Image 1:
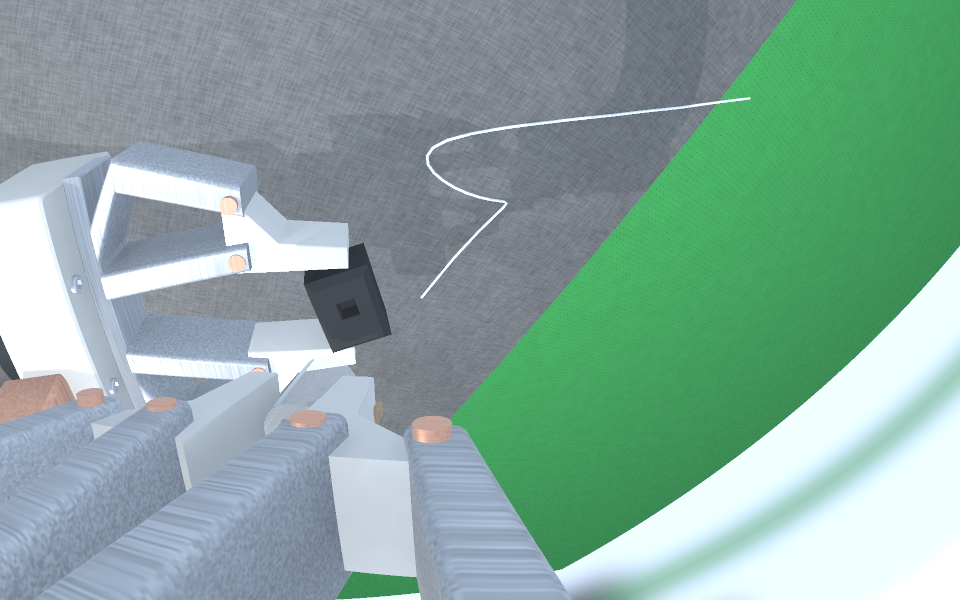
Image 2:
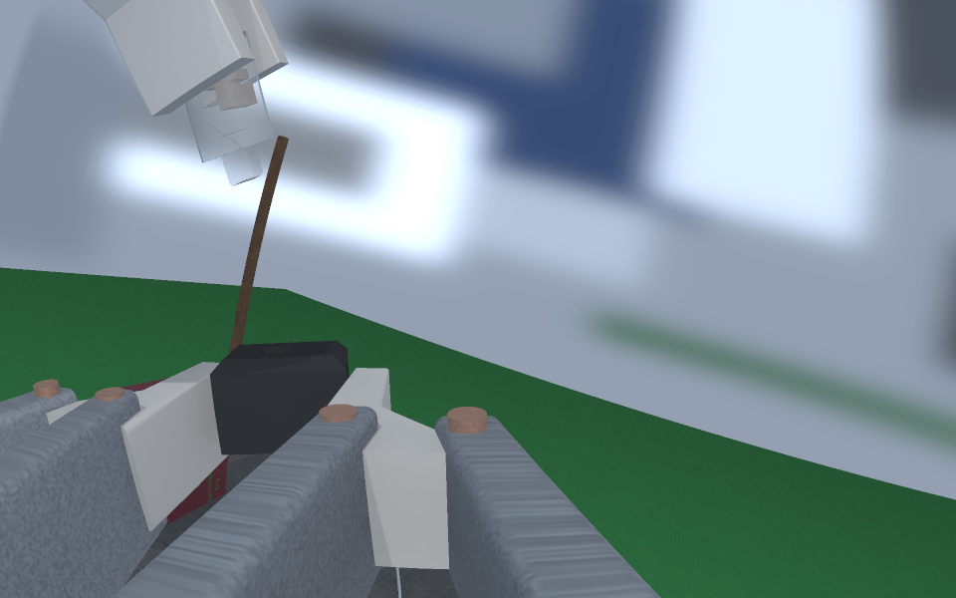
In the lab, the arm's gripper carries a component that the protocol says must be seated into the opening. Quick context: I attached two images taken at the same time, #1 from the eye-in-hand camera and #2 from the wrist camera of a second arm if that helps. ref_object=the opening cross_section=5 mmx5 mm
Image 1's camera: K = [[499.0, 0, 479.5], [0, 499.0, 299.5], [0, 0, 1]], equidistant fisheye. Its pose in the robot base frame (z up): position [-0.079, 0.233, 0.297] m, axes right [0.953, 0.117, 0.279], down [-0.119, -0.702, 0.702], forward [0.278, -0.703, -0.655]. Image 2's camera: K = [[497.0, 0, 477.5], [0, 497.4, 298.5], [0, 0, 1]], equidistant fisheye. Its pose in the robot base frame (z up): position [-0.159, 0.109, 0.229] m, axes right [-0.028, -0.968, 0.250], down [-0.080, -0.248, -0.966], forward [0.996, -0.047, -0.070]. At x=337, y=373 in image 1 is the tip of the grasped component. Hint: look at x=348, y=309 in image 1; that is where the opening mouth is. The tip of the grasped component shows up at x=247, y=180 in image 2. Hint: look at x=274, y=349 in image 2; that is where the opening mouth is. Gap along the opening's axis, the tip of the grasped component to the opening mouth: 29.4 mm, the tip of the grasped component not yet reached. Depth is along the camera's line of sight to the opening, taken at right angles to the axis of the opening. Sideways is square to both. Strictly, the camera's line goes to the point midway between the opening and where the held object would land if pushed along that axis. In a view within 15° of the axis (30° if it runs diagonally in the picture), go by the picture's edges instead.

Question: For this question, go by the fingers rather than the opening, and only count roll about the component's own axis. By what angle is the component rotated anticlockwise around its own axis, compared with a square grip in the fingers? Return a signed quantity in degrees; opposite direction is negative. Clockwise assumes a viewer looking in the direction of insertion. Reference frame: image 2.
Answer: 0

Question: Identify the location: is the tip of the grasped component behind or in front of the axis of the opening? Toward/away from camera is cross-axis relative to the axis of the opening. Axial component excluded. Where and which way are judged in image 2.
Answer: In front

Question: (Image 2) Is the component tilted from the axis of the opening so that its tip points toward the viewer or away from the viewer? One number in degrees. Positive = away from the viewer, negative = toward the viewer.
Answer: 13

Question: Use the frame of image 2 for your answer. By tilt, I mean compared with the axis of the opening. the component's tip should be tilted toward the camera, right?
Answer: yes

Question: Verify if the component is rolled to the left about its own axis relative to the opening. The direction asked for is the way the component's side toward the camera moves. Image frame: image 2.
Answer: Yes
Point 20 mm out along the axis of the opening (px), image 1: x=353, y=354
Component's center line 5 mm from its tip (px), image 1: x=330, y=384
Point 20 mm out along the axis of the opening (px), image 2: x=268, y=235
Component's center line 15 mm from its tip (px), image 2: x=223, y=96
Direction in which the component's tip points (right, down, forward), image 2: [0.20, 0.89, 0.42]
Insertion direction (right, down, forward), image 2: [0.01, 0.99, 0.10]
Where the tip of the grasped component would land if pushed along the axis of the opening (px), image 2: x=254, y=354
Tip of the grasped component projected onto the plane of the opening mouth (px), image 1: x=333, y=303
